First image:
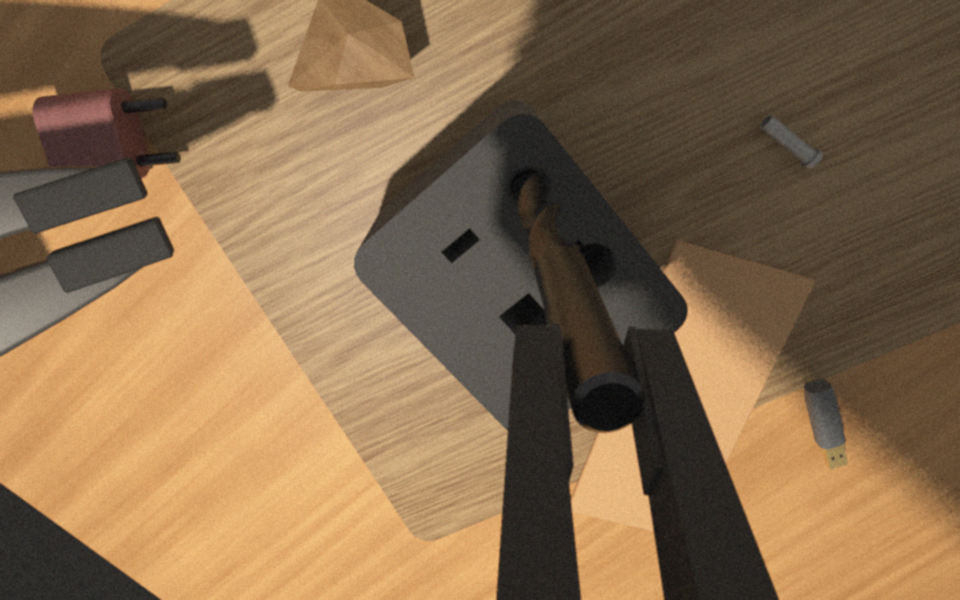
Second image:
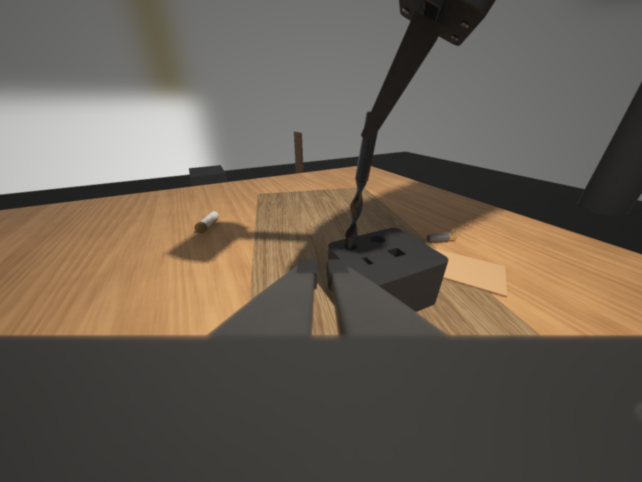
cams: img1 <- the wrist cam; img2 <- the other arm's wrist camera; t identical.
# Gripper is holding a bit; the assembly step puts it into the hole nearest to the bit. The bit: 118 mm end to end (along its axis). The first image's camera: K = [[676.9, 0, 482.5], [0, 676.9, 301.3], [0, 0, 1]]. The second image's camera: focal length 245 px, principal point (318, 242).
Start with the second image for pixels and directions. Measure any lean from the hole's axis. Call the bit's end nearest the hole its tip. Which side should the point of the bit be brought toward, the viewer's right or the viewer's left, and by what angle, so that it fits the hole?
The viewer's right, 6°
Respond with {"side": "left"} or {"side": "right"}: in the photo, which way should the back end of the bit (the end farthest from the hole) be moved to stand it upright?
{"side": "left"}
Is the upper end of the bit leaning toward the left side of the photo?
No
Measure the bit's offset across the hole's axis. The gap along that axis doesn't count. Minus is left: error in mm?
-2 mm
